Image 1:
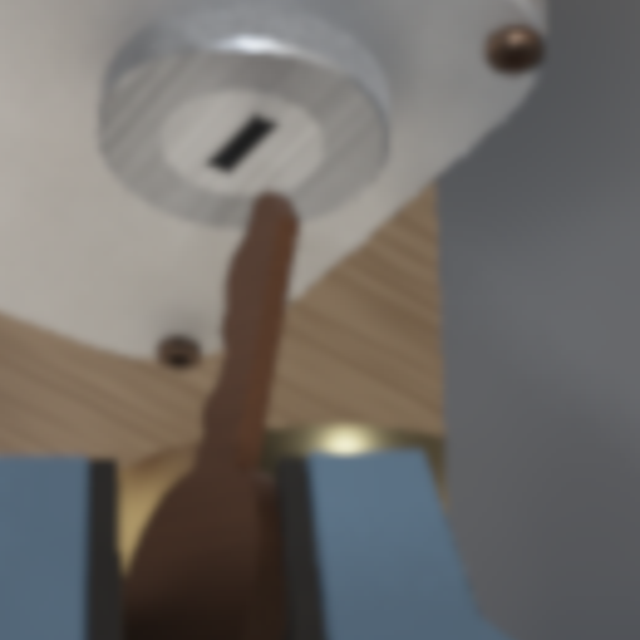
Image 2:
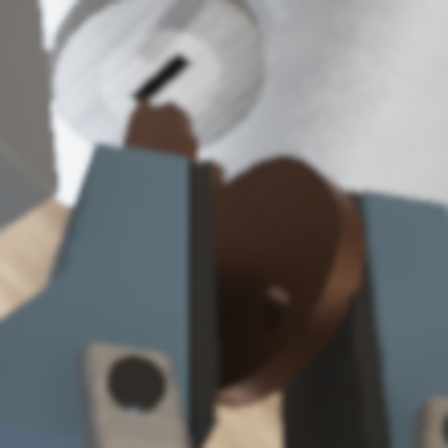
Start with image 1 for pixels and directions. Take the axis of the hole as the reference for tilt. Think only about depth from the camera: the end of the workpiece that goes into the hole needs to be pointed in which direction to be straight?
Away from the camera
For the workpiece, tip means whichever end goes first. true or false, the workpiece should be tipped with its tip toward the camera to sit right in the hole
false
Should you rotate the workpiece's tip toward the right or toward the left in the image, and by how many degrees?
Toward the left, 7°
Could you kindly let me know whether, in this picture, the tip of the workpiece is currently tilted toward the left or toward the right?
The tip is tilted toward the right.
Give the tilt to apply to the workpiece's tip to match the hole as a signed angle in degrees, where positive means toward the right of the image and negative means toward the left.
-7°
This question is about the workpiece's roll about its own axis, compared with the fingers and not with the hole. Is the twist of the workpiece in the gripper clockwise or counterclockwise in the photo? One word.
clockwise
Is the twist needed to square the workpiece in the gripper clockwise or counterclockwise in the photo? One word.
counterclockwise
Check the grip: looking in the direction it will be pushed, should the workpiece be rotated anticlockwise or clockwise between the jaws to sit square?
It should be rotated anticlockwise between the jaws.
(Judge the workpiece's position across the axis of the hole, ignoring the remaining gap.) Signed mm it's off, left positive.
-3 mm
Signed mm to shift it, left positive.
3 mm
